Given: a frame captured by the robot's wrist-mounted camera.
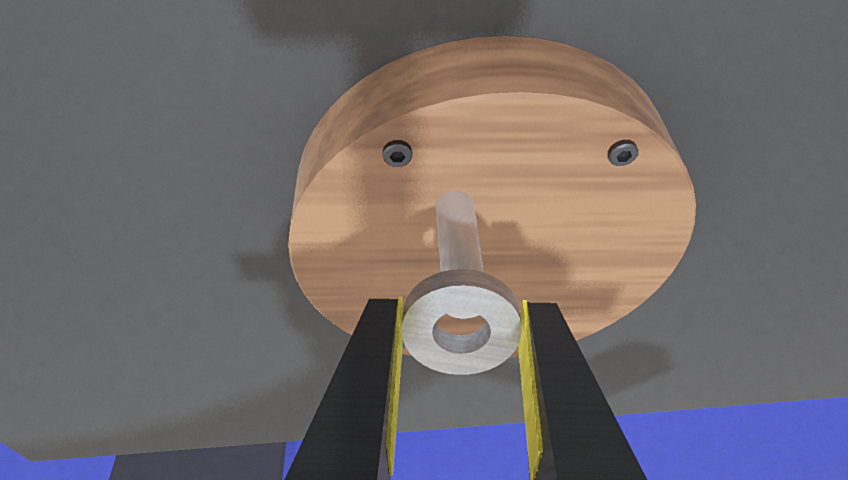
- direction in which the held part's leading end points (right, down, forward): [0.03, -0.56, 0.83]
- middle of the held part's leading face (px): [460, 314]
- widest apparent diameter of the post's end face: 44 px
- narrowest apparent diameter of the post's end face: 25 px
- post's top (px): [465, 305]
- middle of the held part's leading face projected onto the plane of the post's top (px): [458, 295]
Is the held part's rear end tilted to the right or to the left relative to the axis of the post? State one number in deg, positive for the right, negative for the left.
-3
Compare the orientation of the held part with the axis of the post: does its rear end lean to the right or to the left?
left
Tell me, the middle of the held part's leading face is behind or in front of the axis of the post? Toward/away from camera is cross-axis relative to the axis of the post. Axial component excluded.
in front
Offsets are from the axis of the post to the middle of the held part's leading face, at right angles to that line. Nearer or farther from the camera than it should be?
nearer
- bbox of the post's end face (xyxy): [443, 292, 488, 318]
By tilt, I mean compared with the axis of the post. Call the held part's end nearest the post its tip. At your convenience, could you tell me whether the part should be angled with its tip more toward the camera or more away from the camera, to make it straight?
Toward
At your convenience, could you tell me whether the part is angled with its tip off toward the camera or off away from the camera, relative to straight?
Away
